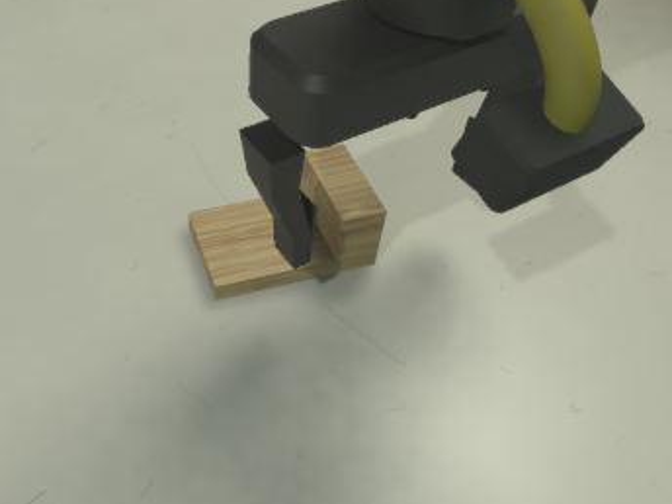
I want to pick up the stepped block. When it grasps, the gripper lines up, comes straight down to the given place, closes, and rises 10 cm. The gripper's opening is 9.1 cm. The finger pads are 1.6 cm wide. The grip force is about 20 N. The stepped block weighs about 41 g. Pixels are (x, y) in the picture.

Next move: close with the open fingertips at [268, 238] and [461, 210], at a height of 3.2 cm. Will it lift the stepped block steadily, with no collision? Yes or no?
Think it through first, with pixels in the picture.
Way in: clear.
The fingers overlap it by 0.4 cm from their tips.
Width at the pads: 2.1 cm
Once gripped, the pads press on it head-on.
Weight: about 41 g
Center of mass: [304, 222], 2.9 cm horizontally from the middle of where it's gripped
The pads can hold that.
Answer: Yes
